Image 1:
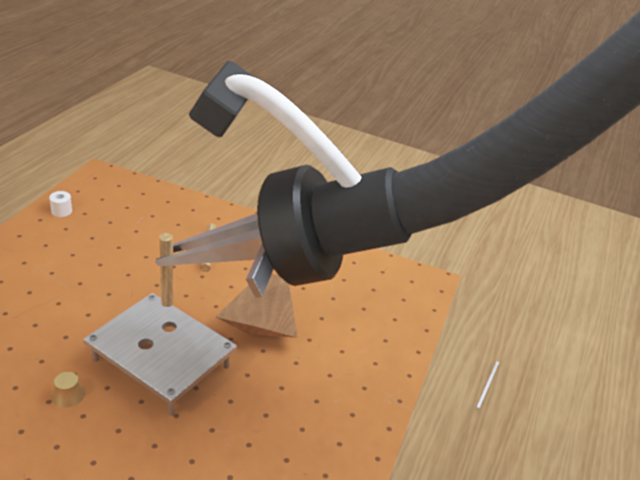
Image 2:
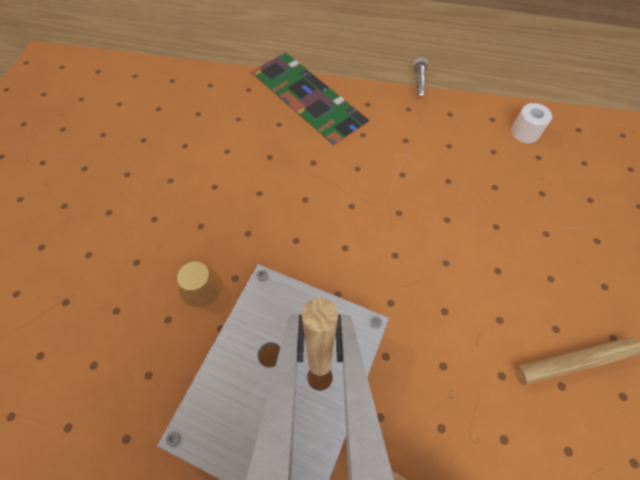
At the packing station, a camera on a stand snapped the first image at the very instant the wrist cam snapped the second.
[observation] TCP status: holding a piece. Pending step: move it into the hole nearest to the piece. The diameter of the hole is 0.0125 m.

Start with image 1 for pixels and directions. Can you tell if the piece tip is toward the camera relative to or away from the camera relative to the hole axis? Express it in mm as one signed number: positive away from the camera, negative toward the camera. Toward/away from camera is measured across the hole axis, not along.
0.5

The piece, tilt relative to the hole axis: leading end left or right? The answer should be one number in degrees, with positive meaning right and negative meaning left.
0
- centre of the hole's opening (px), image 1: [169, 326]
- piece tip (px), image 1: [167, 302]
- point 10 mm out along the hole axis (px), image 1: [169, 318]
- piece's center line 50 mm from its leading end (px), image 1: [166, 254]
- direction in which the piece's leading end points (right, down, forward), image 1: [-0.11, 0.79, 0.60]
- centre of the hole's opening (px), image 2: [319, 377]
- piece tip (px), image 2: [320, 363]
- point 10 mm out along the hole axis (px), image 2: [319, 373]
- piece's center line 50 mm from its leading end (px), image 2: [319, 331]
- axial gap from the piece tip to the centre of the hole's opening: 26.4 mm
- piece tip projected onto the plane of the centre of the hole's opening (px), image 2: [320, 374]
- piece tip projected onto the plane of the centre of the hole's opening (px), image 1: [167, 326]
